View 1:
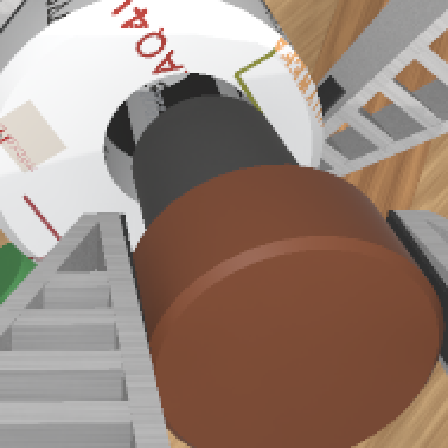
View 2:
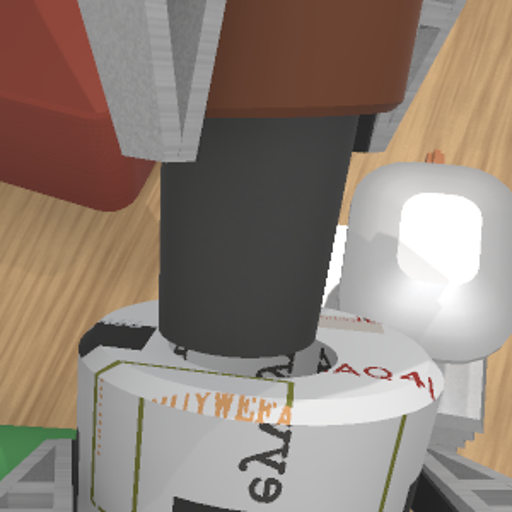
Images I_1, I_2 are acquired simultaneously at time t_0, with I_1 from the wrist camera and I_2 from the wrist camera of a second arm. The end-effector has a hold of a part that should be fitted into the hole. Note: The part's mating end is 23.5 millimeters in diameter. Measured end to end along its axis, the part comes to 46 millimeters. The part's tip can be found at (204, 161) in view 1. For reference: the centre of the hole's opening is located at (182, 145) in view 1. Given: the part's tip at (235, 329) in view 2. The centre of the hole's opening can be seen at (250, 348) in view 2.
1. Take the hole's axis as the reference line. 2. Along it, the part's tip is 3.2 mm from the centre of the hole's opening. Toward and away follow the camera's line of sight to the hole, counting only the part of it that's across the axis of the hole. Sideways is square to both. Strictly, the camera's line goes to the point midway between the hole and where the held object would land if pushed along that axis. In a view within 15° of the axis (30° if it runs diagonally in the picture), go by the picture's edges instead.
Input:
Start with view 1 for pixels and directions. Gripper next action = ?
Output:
Swing the part's rear end 3 deg left, pivoting on its leading end. Shift the part 2 mm left and 2 mm to the near side. Then slide it straight in.
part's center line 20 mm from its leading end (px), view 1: (237, 234)
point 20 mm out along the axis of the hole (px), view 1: (204, 217)
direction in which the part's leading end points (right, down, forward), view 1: [-0.06, -0.51, 0.86]
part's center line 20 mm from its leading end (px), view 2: (249, 185)
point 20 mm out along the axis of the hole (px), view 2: (270, 208)
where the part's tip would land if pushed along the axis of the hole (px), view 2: (232, 350)
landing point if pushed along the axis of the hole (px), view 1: (201, 150)
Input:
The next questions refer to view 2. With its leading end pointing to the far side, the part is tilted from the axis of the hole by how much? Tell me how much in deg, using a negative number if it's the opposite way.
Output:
+3
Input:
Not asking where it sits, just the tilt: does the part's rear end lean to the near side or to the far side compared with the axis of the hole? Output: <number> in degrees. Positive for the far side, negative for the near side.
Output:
-3
